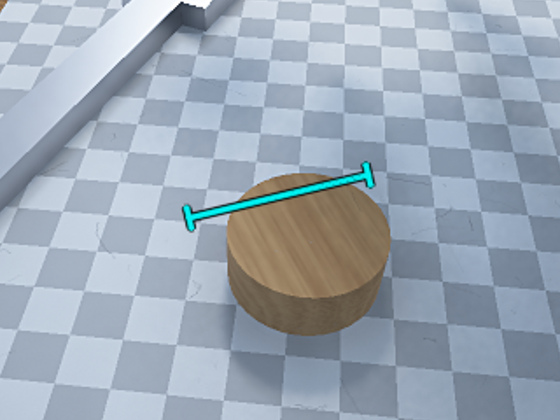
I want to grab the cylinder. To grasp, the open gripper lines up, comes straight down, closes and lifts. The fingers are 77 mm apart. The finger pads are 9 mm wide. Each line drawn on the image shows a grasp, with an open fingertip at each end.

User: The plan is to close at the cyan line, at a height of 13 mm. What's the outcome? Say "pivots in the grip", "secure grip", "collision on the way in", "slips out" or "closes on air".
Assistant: slips out
